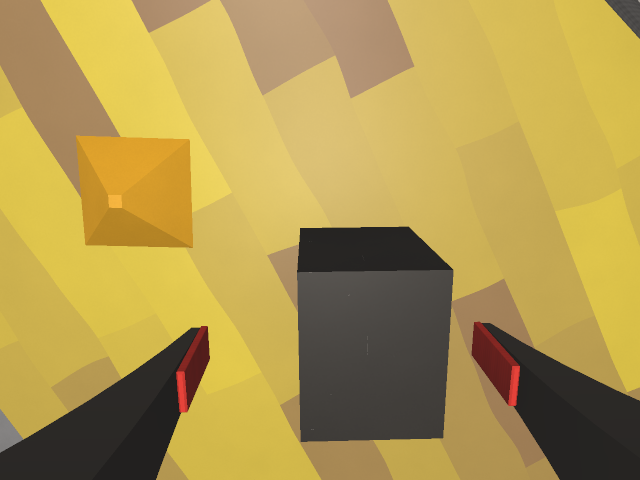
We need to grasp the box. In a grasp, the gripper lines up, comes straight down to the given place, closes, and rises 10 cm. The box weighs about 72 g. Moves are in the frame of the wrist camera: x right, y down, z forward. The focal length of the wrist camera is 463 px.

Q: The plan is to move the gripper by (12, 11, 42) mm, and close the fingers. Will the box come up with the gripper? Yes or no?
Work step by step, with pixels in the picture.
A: Open fingertips: (264, 345) and (468, 342)
Their height above the table: 61 mm
Way in: clear.
The fingers overlap it by 14 mm from their tips.
Width at the pads: 55 mm
Once gripped, the pads press on it head-on.
Weight: about 72 g
Center of mass: (362, 319), 1 mm horizontally from the middle of where it's gripped
The pads can hold that.
Answer: Yes

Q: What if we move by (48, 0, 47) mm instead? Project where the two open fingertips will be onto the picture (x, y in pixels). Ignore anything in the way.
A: (352, 316) and (549, 314)

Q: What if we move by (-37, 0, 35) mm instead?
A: (134, 322) and (347, 318)

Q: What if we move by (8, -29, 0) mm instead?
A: (234, 250) and (496, 247)

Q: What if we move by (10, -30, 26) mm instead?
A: (253, 245) and (476, 243)

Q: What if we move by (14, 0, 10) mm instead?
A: (258, 335) and (504, 331)

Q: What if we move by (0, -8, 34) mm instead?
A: (230, 301) and (443, 298)
